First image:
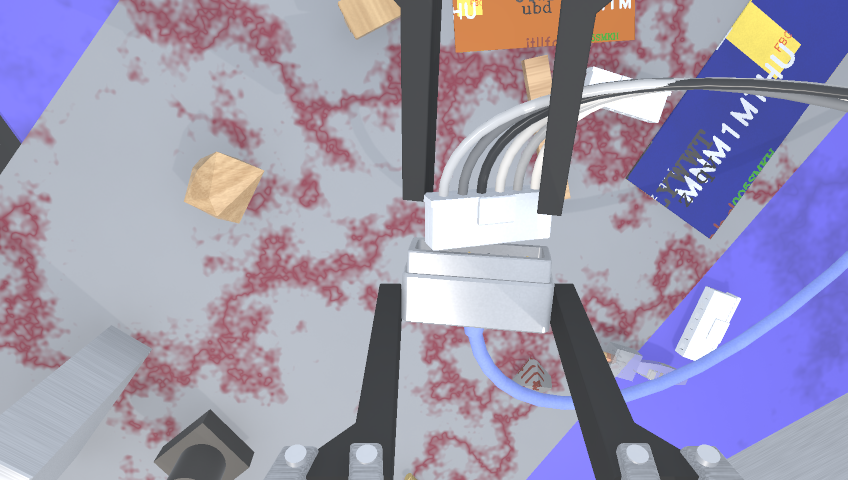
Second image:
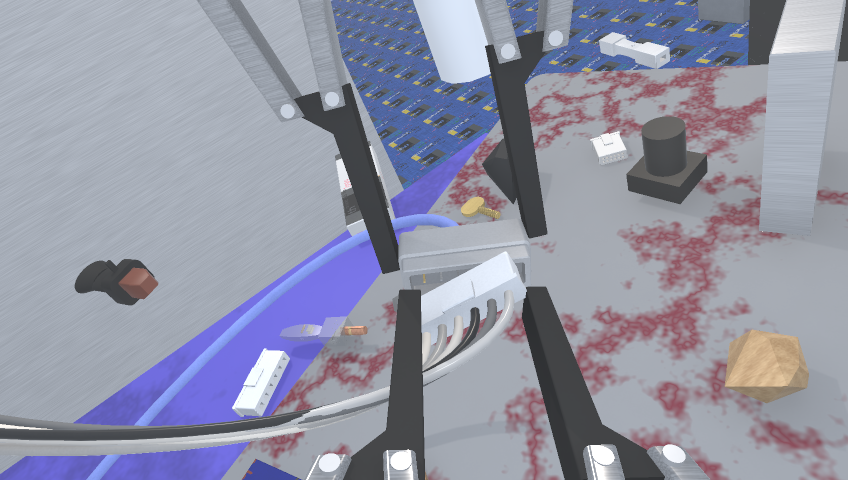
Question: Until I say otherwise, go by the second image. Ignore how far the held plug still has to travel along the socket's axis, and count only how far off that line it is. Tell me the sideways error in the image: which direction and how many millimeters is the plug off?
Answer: Left, 2.5 mm

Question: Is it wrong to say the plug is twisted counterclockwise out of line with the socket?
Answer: No

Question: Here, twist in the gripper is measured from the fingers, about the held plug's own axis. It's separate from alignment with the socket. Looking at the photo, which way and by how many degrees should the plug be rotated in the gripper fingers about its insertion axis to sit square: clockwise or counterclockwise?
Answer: clockwise, 31°
